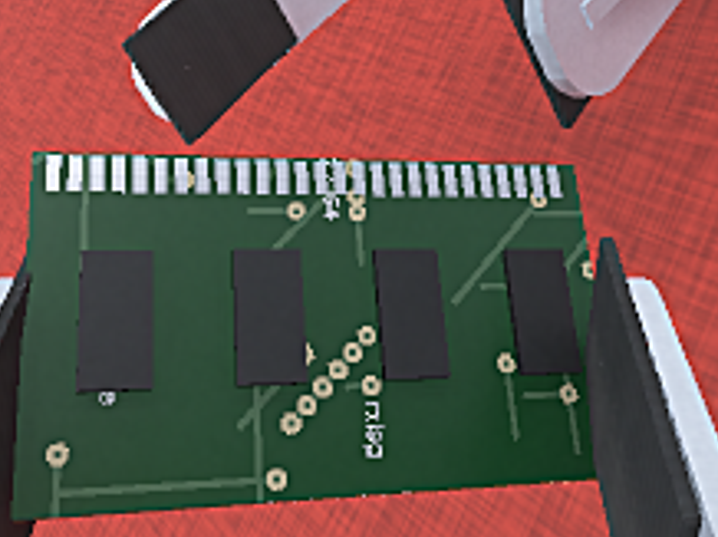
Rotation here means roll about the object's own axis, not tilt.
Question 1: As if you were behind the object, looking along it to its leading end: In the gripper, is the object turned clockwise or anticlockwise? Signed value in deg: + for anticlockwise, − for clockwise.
-16.0
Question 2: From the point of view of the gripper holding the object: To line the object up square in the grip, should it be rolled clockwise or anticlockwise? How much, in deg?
anticlockwise, 16.0 degrees
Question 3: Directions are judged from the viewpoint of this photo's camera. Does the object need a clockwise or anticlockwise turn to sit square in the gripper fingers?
anticlockwise
